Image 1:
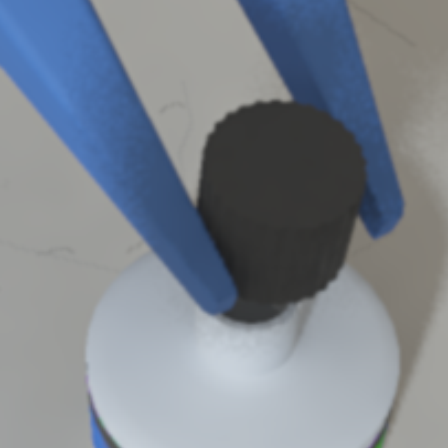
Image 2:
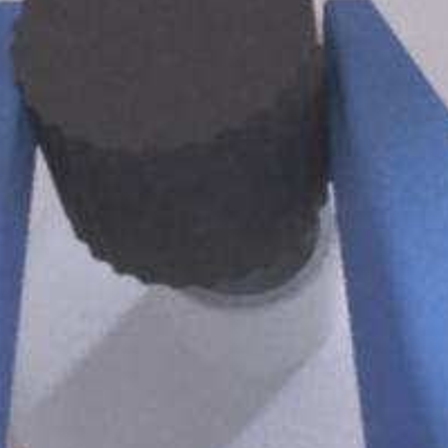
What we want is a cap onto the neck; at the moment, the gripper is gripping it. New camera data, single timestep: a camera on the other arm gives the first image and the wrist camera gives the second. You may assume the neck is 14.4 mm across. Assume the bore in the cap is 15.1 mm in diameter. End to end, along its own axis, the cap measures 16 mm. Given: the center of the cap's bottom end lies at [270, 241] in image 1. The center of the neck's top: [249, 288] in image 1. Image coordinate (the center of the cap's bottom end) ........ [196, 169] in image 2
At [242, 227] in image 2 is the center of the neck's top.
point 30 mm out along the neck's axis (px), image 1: [263, 135]
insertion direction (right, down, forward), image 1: [-0.09, 0.56, 0.83]
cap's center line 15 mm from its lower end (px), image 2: [162, 37]
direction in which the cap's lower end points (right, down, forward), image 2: [0.17, 0.64, 0.75]
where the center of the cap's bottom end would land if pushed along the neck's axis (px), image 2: [210, 230]
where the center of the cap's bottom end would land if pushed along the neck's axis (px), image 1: [266, 281]
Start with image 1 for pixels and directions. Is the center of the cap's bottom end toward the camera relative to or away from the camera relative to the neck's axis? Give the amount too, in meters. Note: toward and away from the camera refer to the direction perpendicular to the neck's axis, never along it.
away, 0.0014 m
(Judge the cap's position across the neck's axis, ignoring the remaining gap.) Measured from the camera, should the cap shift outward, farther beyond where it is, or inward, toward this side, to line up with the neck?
Inward
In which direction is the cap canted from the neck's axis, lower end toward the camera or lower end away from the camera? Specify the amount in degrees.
away, 2 degrees
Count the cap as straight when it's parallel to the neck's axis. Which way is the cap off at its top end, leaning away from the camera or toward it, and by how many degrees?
Toward the camera, 2°
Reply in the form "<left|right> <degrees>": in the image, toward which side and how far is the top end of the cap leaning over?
right 3
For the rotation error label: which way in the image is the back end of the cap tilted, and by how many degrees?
Right, 3°
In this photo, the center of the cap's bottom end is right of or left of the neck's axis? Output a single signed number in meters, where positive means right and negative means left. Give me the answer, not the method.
0.0021
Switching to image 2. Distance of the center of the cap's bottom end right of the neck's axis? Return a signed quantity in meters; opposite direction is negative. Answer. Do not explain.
-0.0025
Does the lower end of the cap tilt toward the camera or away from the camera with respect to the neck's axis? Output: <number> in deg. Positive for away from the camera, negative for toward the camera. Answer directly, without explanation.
-3
